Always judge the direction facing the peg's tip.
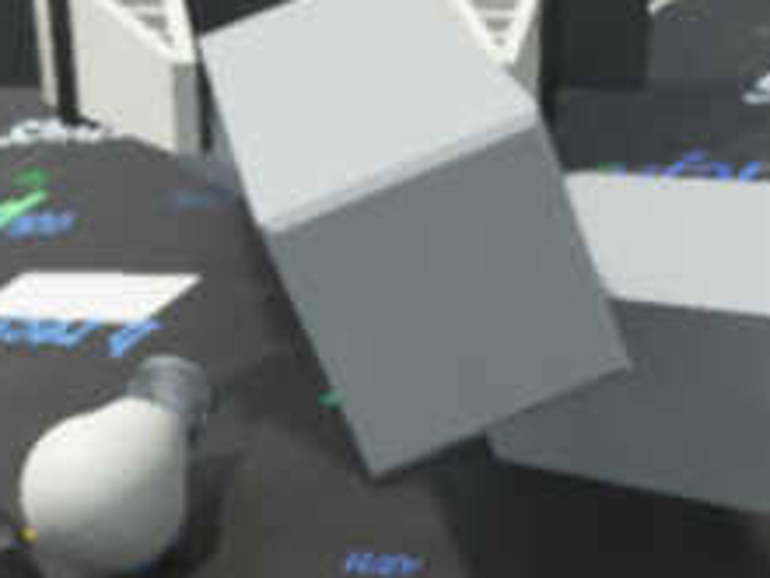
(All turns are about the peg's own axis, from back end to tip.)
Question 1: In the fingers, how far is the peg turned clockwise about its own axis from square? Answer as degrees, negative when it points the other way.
-22
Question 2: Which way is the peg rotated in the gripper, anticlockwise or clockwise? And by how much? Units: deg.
Anticlockwise, 22 degrees
